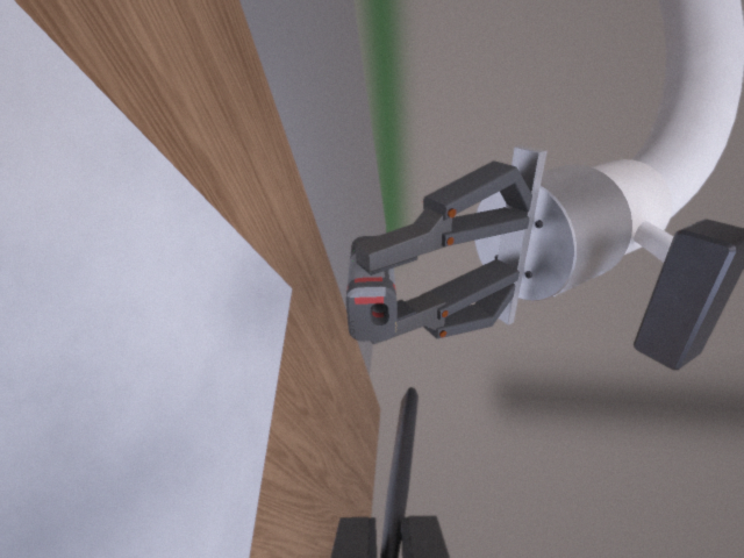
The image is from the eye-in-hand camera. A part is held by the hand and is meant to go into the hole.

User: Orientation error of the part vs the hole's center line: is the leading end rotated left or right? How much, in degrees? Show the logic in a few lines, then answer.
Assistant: Leading end at (410, 391)
50 mm back along its center line: (395, 510)
If it were straight, that would be at (424, 512)
The difference has a component of 29.0 px left
At about 3.06 px/mm, that's 29.0 / 3.06 = 9.5 mm
Its rear end leans asin(9.5 / 50) = 11° that way, so its leading end points right
=> Right, 11°

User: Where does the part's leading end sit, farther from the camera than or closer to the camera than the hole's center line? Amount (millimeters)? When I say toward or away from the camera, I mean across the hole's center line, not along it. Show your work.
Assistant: Leading end at (410, 391), hole at (379, 314)
Gap along the axis ≈ 25.9 mm
Pushed straight in, it lands at (406, 351)
Its miss has a component of 38.6 px farther from the camera
Scale that way ≈ 1.61 px/mm
Offset = 38.6 / 1.61 = 24.0 mm
=> Farther, 24.0 mm

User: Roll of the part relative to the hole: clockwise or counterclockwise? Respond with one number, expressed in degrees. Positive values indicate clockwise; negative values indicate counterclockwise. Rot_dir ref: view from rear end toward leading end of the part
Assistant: 22
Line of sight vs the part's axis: 49°
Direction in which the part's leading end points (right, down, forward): [0.19, -0.53, 0.83]
